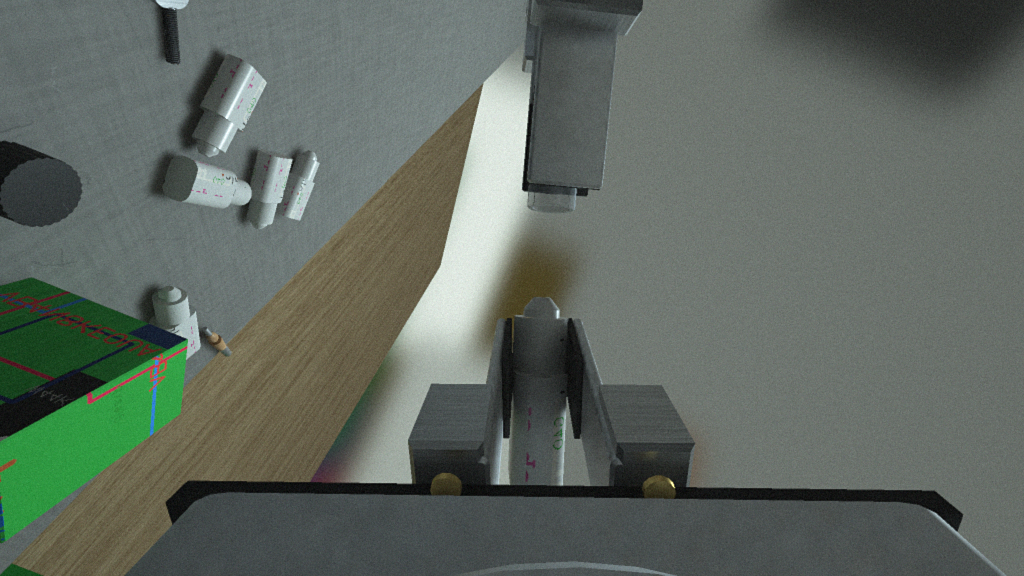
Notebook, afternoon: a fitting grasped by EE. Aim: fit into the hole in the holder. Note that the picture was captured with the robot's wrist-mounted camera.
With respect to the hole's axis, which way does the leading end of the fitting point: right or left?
Left
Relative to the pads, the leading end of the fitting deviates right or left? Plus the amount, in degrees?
Right, 3 degrees
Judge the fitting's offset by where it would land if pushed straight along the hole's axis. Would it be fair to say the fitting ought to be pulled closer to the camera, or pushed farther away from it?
pushed
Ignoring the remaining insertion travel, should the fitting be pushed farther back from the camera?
Yes.
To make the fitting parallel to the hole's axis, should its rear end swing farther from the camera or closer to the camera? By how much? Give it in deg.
0 degrees
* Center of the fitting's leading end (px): (542, 297)
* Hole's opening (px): (550, 209)
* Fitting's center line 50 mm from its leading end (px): (535, 454)
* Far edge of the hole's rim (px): (550, 212)
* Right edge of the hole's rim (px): (568, 210)
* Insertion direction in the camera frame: [0.08, -1.00, 0.00]
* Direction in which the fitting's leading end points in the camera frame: [0.05, -1.00, 0.00]
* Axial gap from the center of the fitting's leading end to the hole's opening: 29.5 mm
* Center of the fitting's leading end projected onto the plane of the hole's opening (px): (549, 204)
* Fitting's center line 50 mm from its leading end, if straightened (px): (530, 454)
